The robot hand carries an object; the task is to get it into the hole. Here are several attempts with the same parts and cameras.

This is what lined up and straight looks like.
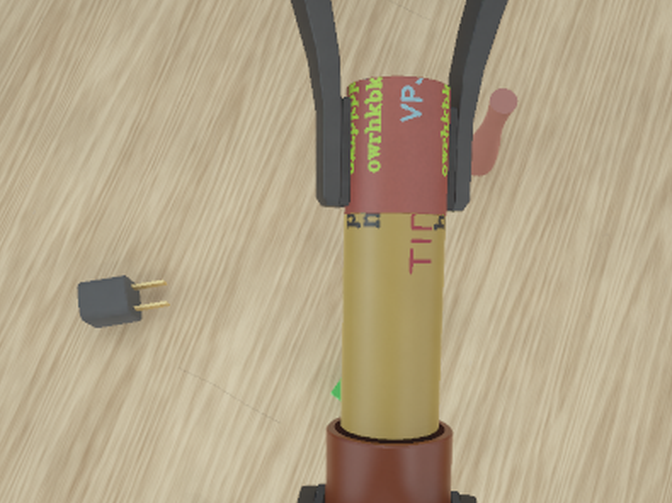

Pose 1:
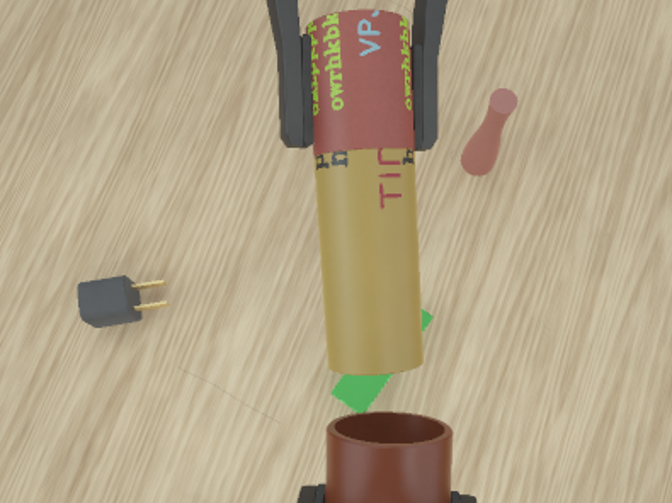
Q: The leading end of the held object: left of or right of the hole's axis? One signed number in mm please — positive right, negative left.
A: -3.3
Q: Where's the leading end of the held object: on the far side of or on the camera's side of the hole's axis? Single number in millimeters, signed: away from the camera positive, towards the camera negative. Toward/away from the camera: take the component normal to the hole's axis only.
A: +3.9
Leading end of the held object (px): (375, 365)
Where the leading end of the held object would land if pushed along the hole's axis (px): (374, 421)

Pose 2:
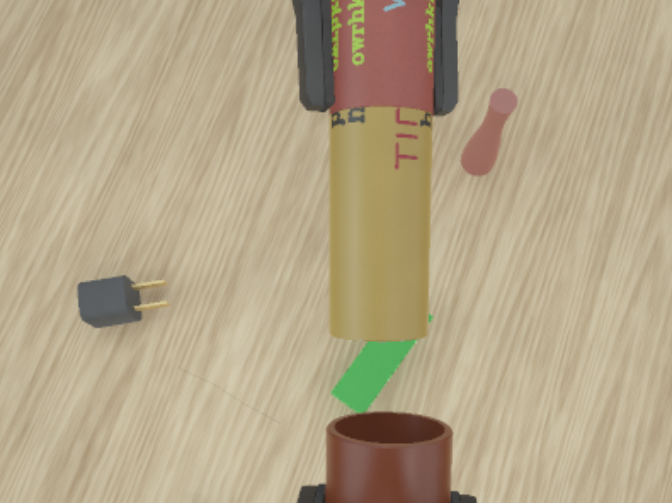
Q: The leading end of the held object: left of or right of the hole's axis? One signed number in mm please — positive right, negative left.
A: -2.8
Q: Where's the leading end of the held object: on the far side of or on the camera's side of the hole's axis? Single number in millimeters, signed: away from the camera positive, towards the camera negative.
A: +0.7
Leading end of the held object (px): (378, 335)
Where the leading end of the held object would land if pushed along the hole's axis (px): (376, 425)

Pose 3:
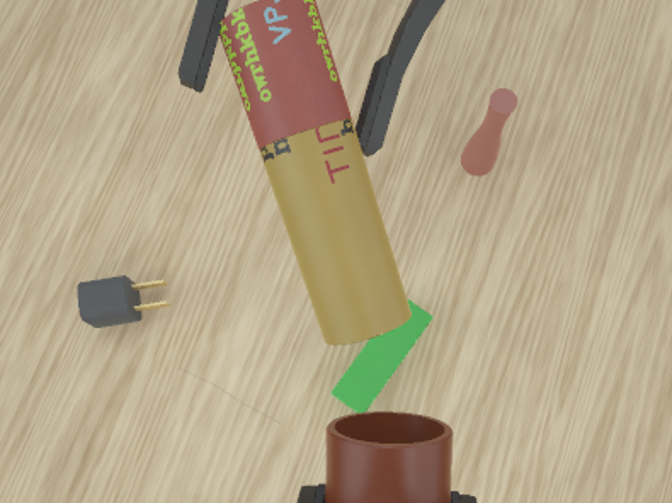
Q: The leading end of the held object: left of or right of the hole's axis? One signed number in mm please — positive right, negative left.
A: -5.2
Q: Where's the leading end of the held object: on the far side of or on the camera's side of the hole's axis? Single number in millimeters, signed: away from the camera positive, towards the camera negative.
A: +11.9
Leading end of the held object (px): (368, 328)
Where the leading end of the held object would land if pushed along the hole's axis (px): (366, 412)

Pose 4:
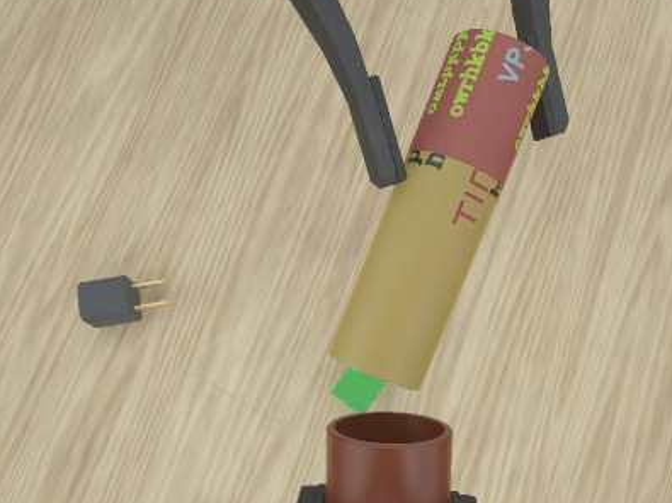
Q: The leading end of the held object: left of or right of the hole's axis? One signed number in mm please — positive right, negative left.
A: -3.7
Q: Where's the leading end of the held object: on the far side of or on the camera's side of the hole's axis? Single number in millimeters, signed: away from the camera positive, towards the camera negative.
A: -1.9
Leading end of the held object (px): (373, 372)
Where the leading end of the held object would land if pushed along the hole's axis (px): (372, 429)

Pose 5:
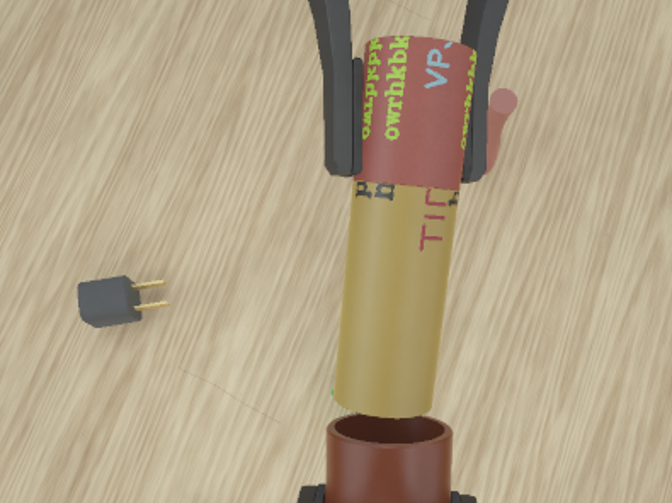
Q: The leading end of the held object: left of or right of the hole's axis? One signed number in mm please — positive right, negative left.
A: -1.6
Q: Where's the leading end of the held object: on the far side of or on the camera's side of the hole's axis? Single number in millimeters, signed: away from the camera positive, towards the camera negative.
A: -1.8
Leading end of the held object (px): (382, 401)
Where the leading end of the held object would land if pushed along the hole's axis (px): (381, 429)

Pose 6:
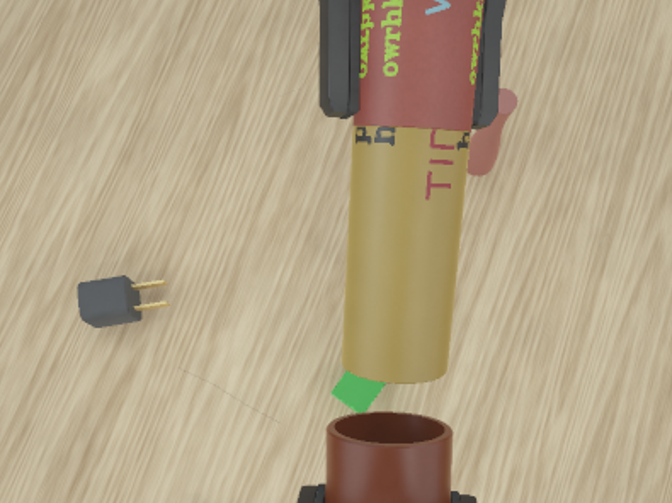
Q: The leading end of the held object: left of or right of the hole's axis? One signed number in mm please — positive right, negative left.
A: +0.6
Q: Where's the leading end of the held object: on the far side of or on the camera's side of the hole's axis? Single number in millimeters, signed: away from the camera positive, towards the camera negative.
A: -9.3
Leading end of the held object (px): (394, 366)
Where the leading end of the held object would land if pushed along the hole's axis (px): (392, 440)
